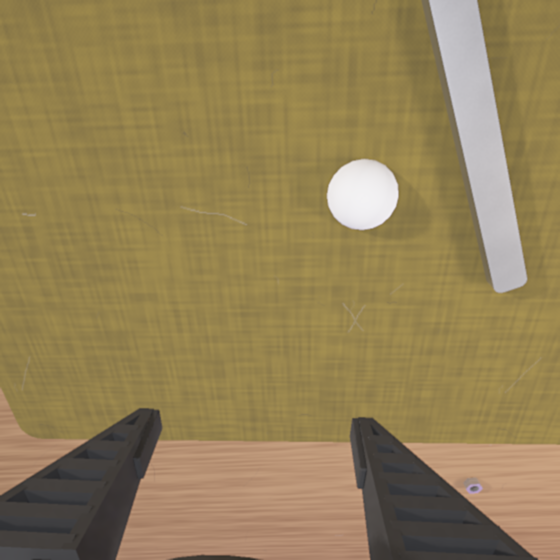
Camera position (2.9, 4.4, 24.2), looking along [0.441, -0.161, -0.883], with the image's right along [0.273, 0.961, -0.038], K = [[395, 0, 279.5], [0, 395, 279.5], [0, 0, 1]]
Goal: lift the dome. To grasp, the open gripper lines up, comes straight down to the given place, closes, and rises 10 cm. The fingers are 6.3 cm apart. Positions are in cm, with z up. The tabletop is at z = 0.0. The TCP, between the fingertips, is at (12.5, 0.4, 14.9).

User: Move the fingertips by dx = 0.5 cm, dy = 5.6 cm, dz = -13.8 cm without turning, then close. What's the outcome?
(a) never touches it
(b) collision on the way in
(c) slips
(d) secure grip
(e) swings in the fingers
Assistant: a

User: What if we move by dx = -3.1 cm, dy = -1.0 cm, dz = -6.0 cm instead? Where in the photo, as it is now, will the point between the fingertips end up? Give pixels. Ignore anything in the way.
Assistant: (225, 267)

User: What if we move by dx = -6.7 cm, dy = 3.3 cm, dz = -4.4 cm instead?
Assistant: (300, 169)
